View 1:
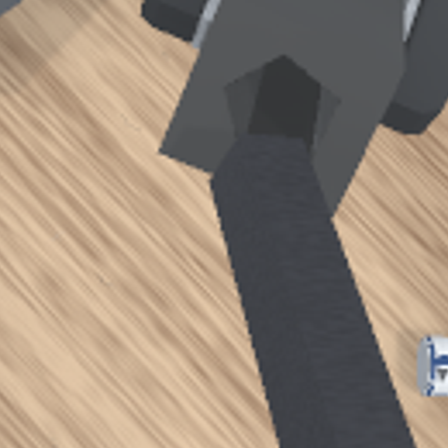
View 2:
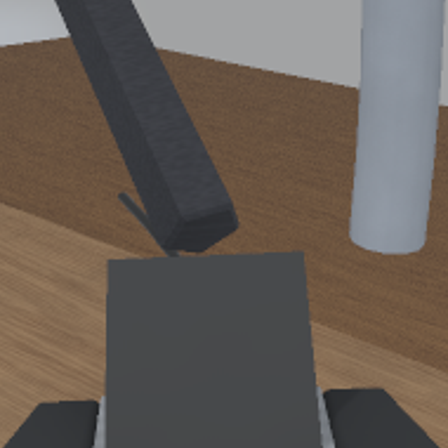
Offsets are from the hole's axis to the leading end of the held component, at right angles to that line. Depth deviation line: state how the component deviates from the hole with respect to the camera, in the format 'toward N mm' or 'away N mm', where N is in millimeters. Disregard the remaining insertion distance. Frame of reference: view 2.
away 3.5 mm

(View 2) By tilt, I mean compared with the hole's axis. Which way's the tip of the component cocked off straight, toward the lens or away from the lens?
Toward

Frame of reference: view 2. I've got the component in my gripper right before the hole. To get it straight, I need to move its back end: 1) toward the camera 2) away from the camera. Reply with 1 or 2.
1

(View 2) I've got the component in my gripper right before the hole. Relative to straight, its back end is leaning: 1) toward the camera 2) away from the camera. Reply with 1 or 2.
2

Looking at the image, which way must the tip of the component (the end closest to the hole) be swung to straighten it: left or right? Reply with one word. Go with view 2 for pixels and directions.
left
